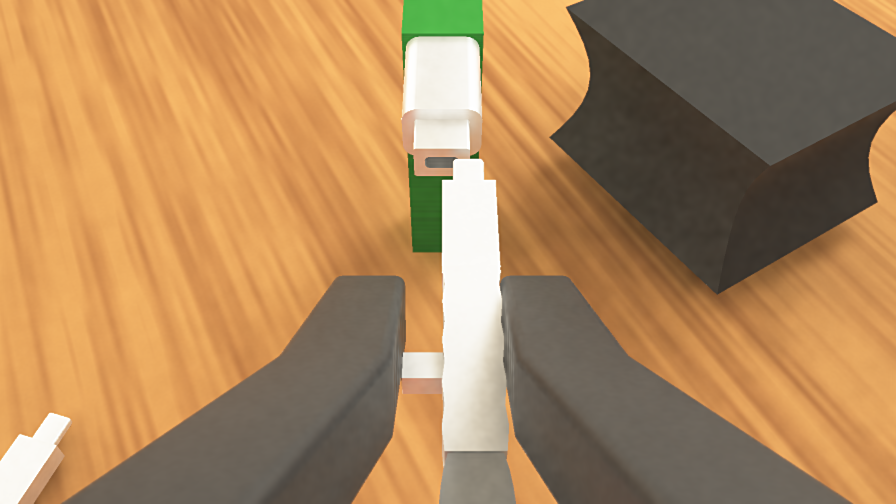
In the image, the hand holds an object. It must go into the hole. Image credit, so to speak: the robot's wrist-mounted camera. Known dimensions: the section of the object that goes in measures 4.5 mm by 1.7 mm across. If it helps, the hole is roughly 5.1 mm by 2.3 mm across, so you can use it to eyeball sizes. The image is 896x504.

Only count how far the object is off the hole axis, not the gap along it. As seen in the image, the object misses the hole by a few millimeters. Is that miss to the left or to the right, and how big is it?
To the right, 4 mm
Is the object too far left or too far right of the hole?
right
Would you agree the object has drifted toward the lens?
Yes
